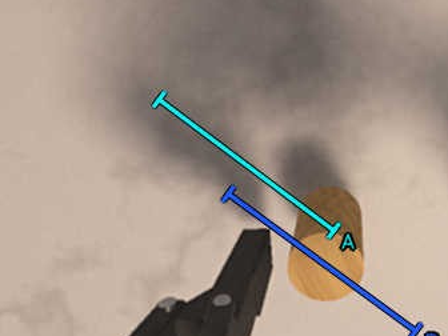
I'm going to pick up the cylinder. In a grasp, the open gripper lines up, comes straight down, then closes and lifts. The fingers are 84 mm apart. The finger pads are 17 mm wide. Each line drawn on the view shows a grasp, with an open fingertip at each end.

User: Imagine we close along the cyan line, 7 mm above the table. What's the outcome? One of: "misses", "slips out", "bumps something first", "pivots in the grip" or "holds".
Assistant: bumps something first
